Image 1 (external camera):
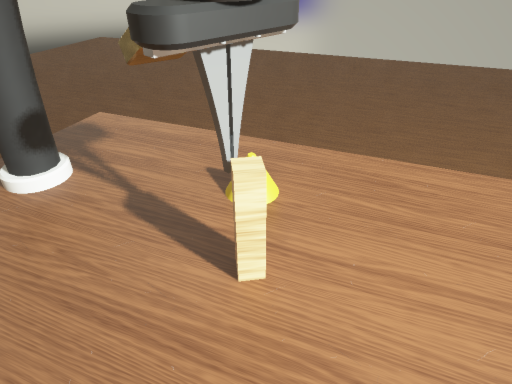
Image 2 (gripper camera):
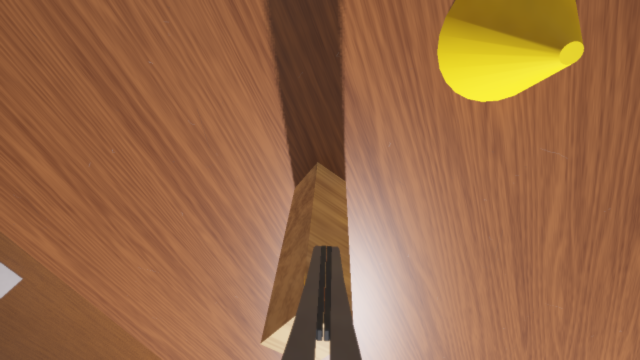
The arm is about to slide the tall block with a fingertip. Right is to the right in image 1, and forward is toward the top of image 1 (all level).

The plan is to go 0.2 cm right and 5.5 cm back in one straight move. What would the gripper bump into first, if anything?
The tall block
